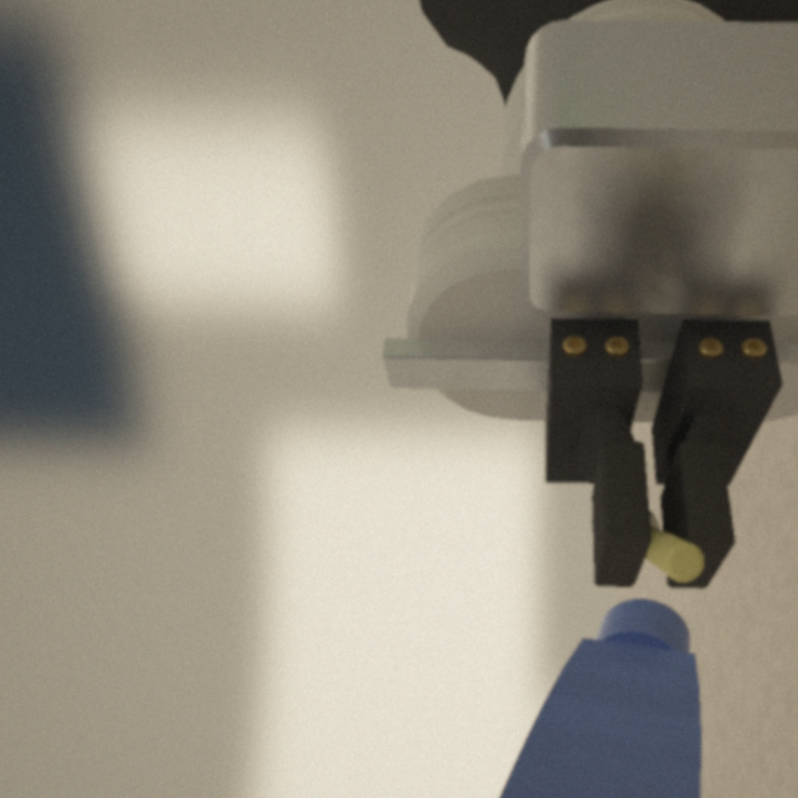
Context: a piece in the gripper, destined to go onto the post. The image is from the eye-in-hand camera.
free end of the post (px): (685, 563)
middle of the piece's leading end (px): (644, 635)
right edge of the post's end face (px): (700, 563)
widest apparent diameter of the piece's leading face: 91 px
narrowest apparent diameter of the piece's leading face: 73 px
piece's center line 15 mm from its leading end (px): (627, 709)
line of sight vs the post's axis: 16 deg
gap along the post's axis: 18.5 mm
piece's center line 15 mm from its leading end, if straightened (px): (668, 670)
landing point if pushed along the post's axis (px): (624, 606)
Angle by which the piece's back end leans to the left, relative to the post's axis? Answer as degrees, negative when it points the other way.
16
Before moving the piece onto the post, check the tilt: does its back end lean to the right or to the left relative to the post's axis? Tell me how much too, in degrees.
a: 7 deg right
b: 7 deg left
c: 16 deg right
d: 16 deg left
d
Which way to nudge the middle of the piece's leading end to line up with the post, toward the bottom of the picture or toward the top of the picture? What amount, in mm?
7.0 mm up
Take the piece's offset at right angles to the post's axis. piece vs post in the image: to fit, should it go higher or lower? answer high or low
high
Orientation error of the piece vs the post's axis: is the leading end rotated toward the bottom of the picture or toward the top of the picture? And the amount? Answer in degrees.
19 deg up
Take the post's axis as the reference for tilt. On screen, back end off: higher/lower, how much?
Lower, 19°
